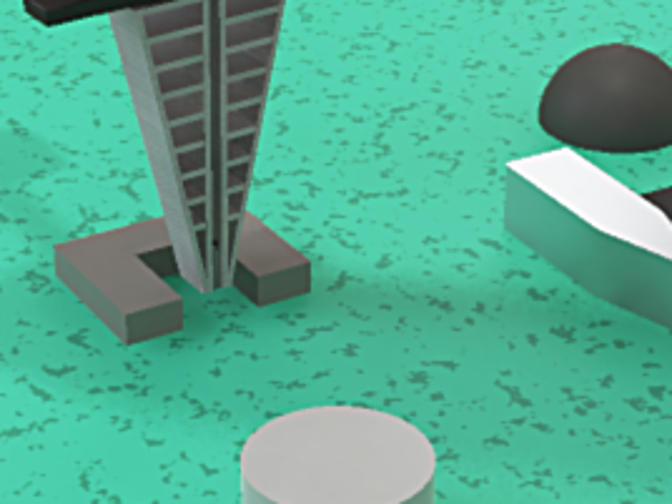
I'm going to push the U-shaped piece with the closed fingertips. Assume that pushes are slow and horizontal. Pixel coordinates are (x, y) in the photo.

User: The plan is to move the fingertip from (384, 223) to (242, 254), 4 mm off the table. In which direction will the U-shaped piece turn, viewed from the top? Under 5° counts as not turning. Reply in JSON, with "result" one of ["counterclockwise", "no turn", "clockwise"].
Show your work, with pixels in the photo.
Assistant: In the photo, it goes mostly left.
The center of mass is at (177, 264).
The push's line passes through the center of mass.
Pushing left, through the center of mass, slides it with almost no turn.
Answer: {"result": "no turn"}
